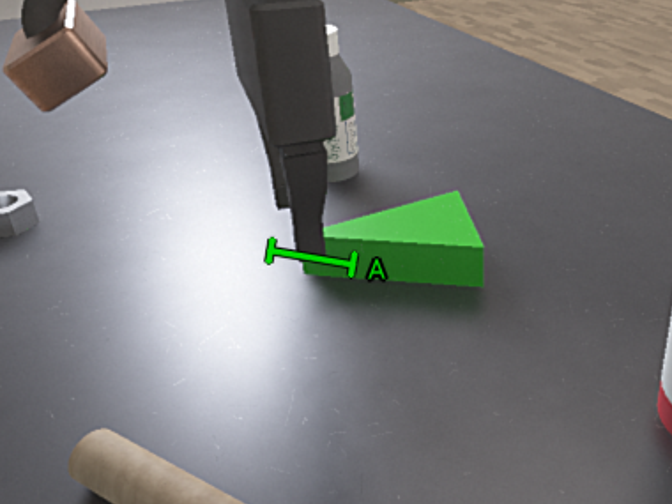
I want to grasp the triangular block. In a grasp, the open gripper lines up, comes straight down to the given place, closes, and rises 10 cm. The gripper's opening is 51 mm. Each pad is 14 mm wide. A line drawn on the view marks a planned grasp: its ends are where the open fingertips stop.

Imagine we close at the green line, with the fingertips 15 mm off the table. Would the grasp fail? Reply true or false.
true
